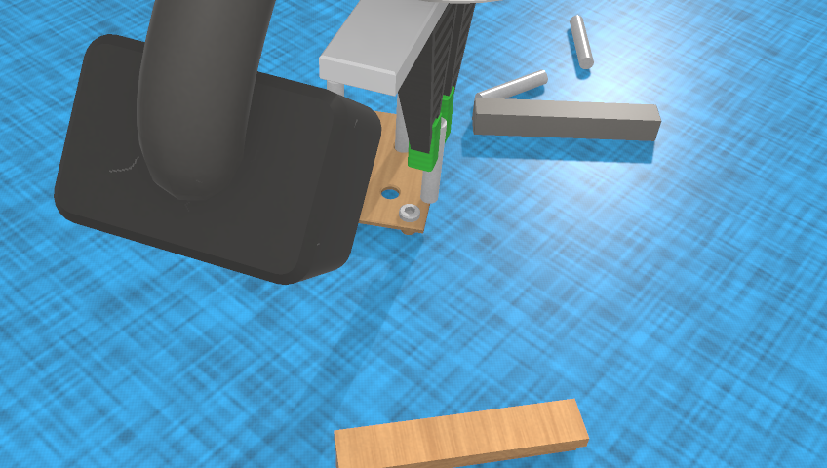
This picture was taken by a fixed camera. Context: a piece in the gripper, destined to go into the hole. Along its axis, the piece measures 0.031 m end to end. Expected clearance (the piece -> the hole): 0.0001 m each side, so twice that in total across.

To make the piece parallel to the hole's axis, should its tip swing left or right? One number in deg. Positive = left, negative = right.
-0.8

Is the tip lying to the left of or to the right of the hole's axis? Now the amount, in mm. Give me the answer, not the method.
Right, 12.7 mm

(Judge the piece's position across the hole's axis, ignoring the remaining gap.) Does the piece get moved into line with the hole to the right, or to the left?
left

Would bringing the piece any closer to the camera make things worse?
Yes

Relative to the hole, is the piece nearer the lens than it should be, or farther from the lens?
Nearer

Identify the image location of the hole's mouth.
[390, 191]

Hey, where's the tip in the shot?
[429, 197]

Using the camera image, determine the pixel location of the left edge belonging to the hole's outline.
[381, 191]

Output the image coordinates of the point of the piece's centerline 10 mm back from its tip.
[431, 174]

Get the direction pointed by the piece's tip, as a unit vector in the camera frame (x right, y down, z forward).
[-0.07, 0.70, 0.71]

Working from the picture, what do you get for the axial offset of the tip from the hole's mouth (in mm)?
1.3 mm

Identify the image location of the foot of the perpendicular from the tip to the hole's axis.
[390, 188]

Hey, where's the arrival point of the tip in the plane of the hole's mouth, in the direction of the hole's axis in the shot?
[429, 200]
